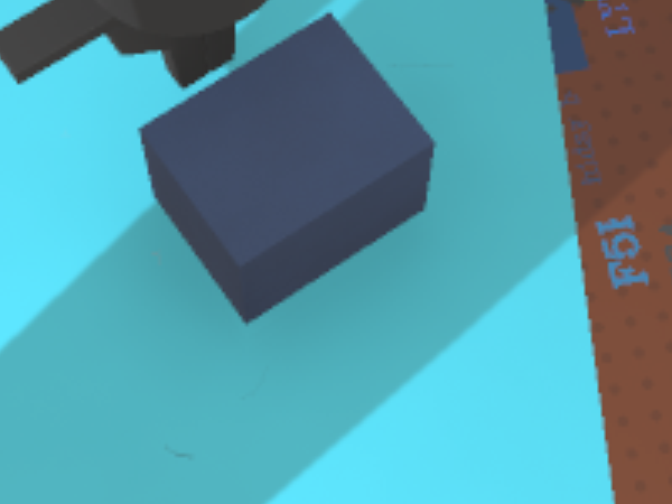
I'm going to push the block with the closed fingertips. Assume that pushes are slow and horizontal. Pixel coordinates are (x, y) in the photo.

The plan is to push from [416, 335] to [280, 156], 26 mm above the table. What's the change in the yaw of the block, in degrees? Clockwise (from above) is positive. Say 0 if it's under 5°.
0
